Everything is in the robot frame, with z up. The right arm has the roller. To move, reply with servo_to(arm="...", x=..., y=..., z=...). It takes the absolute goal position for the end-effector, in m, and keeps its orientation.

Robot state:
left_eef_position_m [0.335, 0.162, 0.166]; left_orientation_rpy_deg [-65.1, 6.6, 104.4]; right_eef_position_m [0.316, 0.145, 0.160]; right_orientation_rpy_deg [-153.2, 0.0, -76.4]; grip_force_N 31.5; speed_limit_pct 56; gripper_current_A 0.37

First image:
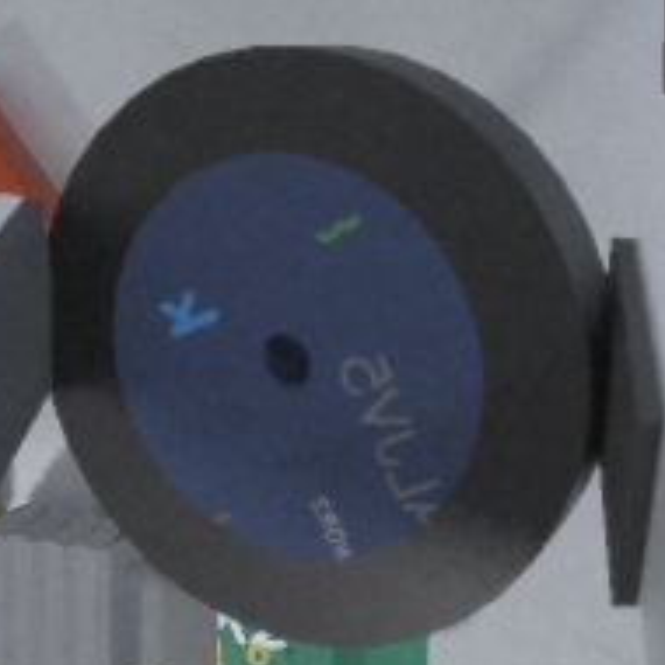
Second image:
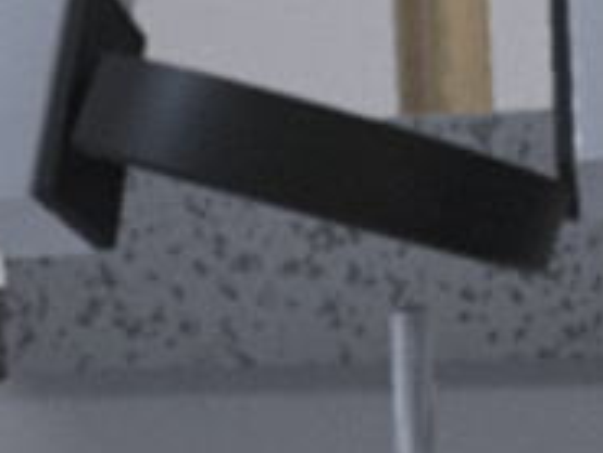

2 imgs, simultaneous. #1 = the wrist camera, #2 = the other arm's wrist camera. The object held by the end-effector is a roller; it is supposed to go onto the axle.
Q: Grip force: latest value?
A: 31.5 N
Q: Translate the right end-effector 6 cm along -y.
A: servo_to(arm="right", x=0.316, y=0.085, z=0.160)
